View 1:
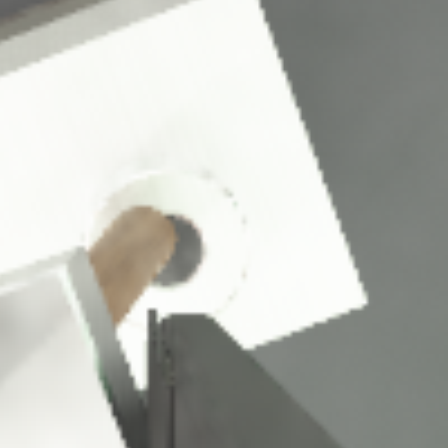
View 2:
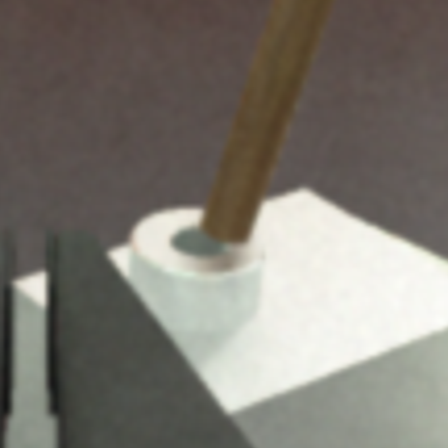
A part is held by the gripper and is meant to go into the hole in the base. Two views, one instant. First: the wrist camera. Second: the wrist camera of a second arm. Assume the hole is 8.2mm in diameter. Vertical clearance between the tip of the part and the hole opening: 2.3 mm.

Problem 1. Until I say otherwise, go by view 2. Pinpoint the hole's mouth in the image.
[198, 240]
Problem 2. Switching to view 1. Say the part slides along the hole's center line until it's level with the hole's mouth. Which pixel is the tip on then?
[142, 234]
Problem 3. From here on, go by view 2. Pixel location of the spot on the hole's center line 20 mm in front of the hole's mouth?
[212, 108]
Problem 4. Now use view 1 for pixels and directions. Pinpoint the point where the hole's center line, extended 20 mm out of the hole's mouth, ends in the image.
[180, 290]
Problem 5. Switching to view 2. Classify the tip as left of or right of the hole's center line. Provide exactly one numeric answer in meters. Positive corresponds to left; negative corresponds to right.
-0.0034
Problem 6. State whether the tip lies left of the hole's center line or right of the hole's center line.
right
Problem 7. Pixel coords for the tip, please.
[224, 231]
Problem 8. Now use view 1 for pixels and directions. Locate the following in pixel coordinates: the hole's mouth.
[167, 251]
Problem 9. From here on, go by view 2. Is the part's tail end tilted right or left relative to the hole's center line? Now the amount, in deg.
right, 11 degrees
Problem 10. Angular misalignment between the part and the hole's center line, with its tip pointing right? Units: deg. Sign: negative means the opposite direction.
-11
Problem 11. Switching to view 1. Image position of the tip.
[143, 238]
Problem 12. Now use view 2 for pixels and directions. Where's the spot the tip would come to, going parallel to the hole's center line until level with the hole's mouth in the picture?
[223, 246]
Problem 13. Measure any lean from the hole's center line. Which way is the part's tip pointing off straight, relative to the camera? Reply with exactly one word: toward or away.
toward
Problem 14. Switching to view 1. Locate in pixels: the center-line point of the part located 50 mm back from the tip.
[59, 338]
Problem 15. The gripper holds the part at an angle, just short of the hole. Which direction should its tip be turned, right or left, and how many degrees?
Left, 12 degrees
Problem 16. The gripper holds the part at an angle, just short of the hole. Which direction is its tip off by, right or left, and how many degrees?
Right, 12 degrees
